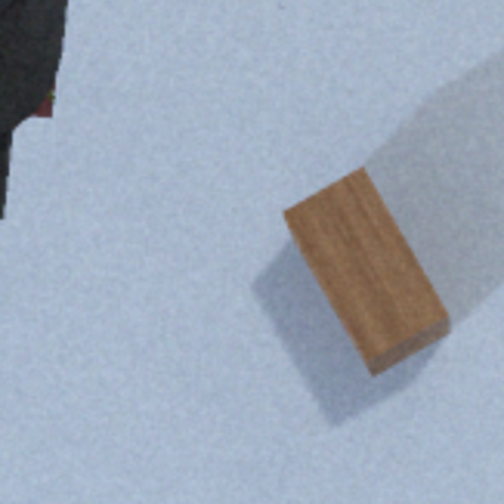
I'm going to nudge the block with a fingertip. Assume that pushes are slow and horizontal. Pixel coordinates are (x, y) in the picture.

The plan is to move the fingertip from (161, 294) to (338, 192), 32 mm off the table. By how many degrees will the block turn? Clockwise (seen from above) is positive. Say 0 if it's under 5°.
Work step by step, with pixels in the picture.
In the picture, it goes mostly right.
The center of mass is at (367, 274). Projected to the push's height, it's at (366, 267).
The push's line passes above the center of mass.
Pushing right, above the center of mass, turns it clockwise.
Answer: 32
